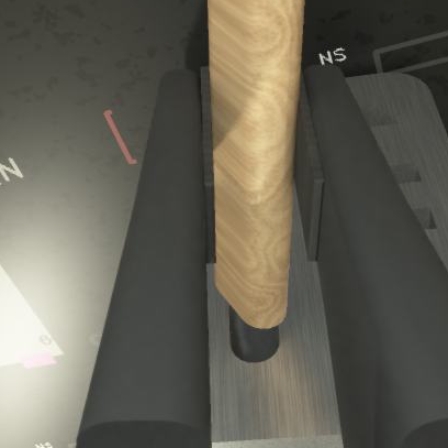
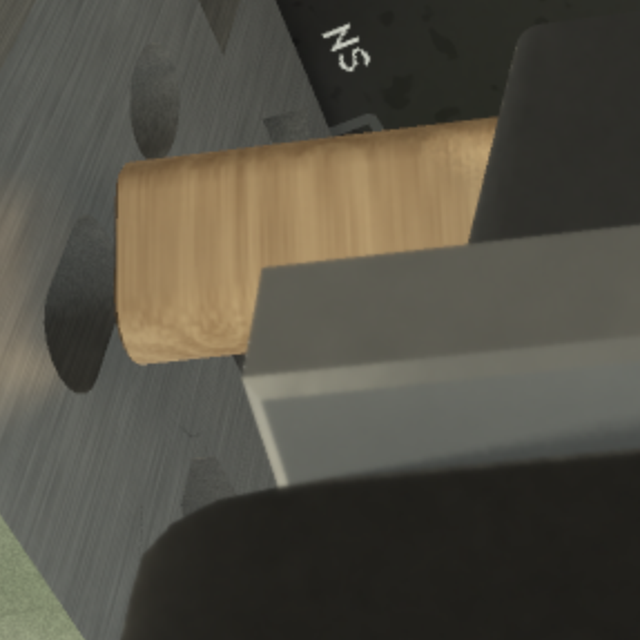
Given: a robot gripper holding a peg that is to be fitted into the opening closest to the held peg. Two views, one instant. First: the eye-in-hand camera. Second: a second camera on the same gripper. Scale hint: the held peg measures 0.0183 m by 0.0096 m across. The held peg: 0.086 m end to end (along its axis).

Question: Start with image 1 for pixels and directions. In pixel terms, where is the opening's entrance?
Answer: (253, 323)

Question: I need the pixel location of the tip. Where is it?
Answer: (249, 296)

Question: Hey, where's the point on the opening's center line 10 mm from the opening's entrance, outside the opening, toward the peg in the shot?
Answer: (247, 292)

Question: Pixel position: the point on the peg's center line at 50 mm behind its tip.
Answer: (252, 97)

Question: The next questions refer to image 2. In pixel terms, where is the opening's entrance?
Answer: (85, 302)

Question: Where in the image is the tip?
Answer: (131, 262)

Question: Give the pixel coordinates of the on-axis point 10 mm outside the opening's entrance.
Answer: (192, 279)

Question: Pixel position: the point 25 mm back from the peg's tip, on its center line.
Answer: (412, 230)

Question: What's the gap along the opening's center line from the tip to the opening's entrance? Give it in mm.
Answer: 3.5 mm

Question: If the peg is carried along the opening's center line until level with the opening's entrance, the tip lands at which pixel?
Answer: (95, 270)

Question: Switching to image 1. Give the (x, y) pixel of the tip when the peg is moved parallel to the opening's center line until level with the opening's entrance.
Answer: (251, 307)

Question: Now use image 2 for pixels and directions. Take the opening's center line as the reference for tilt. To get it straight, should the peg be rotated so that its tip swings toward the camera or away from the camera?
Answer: Away from the camera

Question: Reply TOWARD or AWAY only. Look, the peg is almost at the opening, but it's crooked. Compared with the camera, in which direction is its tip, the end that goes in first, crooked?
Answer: TOWARD

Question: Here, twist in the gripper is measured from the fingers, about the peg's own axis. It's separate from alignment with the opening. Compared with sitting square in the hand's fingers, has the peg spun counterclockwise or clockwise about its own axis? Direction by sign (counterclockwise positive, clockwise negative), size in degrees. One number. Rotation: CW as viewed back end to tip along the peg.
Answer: 31

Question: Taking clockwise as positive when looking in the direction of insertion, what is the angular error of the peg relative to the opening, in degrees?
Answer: -32°

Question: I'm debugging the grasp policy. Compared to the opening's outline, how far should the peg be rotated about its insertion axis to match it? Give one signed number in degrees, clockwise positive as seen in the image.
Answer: 32°

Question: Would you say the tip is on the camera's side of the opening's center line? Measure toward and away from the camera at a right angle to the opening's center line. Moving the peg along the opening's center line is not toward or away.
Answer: no

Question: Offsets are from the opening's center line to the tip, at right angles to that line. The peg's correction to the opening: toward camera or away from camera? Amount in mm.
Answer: Toward camera, 3.3 mm.

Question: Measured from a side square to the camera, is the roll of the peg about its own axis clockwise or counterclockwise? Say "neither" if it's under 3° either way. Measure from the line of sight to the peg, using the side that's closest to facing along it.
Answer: clockwise

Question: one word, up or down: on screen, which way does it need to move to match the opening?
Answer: down

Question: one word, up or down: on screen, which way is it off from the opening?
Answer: up

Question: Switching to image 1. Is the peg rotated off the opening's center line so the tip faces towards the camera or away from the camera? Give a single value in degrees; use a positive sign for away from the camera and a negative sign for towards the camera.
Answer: -1

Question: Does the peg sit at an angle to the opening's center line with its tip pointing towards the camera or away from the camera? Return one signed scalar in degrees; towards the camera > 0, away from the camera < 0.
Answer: 1

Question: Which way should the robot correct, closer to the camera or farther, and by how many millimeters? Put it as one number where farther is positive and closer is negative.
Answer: -4.2 mm
